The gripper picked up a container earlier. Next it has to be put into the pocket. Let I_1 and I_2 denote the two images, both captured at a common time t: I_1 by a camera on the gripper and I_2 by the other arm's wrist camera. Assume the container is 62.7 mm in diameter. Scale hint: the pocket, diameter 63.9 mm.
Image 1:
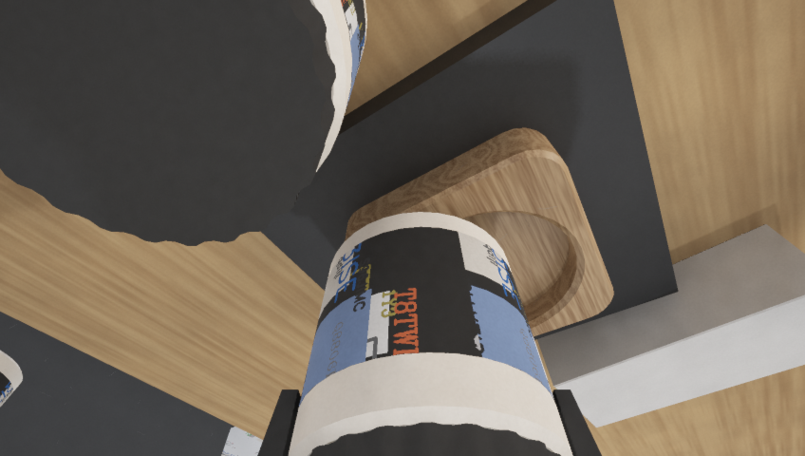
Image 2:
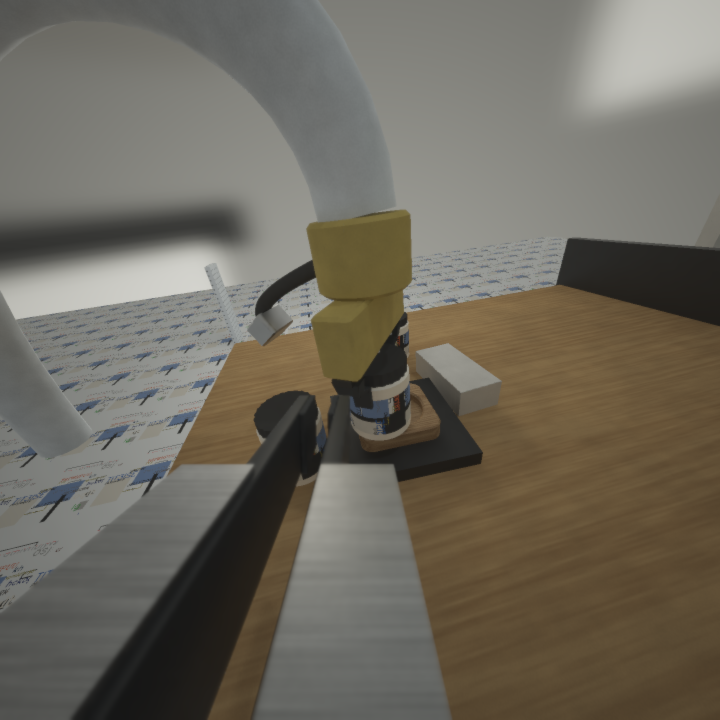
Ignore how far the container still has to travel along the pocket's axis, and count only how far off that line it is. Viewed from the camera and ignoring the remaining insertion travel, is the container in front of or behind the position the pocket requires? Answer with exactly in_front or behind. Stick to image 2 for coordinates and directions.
in_front
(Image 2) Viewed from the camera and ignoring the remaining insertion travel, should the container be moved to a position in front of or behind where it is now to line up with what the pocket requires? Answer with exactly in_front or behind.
behind
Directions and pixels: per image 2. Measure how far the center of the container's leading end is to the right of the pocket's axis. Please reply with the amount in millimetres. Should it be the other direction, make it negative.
-15.4
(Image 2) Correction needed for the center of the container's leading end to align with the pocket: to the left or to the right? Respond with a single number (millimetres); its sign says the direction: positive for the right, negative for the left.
15.4
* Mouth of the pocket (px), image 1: (491, 284)
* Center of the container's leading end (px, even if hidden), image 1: (418, 281)
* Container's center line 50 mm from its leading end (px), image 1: (425, 426)
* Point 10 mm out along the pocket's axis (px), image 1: (496, 304)
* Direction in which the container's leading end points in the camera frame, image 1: [0.00, -0.60, 0.80]
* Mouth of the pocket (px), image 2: (394, 406)
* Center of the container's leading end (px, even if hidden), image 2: (380, 419)
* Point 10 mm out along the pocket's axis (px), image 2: (393, 399)
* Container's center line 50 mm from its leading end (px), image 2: (376, 380)
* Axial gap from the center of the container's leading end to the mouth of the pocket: 4.5 mm
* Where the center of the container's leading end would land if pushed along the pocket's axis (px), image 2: (381, 422)
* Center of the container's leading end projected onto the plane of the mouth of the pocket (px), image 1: (418, 272)
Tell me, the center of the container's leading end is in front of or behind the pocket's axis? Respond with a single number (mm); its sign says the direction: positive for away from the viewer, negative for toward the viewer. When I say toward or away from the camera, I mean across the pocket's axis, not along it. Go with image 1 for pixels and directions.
-11.9
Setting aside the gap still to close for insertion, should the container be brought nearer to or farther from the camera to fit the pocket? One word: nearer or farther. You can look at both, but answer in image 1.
farther
